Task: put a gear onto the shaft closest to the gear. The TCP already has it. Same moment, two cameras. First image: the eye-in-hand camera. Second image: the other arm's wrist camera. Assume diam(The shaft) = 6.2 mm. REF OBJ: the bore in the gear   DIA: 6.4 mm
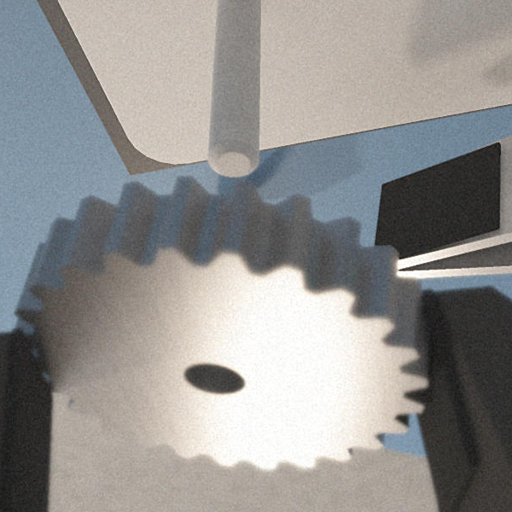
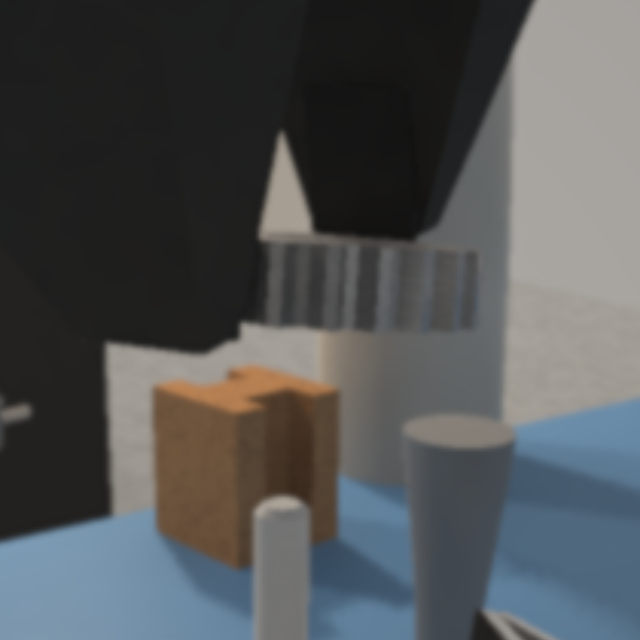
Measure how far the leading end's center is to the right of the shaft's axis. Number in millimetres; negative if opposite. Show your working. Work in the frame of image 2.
Leading end at [288, 309], shaft at [282, 503]
Gap along the axis ≈ 22.0 mm
Pushed straight on, it lands at [288, 504]
Its miss has a component of 5.5 px to the right
Scale that way ≈ 8.97 px/mm
Offset = 5.5 / 8.97 = 0.6 mm
Answer: 0.6

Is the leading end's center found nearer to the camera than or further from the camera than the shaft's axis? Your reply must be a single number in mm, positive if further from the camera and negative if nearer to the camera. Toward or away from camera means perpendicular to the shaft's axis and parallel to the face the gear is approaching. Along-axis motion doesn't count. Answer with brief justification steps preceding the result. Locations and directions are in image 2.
Image 2: leading end at [288, 309], shaft at [282, 503]
Image 1: leading end at [227, 314], shaft at [233, 165]
Let g be the gap along the axis, d the offset away from image 2's camera, and s the offset to the right in image 2
s ≈ 0.6 mm
In image 2 it looks 20.5 mm out along the axis: 0.94 g + 0.34 d = 20.5
In image 1 it looks -0.1 mm across the axis (right is positive): -0.83 d - 0.55 s = -0.1
Solving: g = 21.9 mm, d = -0.3 mm
Answer: -0.3

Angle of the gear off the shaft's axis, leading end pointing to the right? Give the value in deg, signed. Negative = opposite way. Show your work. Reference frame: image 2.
Leading end at [288, 309]
10 mm back along its center line: [294, 216]
If it were straight, that would be at [288, 216]
The difference has a component of 5.8 px to the right
At about 9.55 px/mm, that's 5.8 / 9.55 = 0.6 mm
Its rear end leans asin(0.6 / 10) = 3° that way, so its leading end points to the left
Answer: -3

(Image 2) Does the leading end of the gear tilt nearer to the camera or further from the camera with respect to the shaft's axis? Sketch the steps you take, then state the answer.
If it were straight, the gear would be seen about 79° from end-on
It's seen about 85° from end-on
Its rear end leans 85 - 79 = 6° further from the camera, so its leading end points nearer to the camera
Answer: Nearer
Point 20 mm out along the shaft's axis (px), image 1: [228, 302]
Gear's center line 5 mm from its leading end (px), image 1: [219, 355]
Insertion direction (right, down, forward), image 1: [0.04, -0.83, 0.55]
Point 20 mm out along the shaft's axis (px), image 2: [282, 327]
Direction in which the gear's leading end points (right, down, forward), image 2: [-0.05, 0.97, 0.25]
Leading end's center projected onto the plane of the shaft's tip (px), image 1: [232, 160]
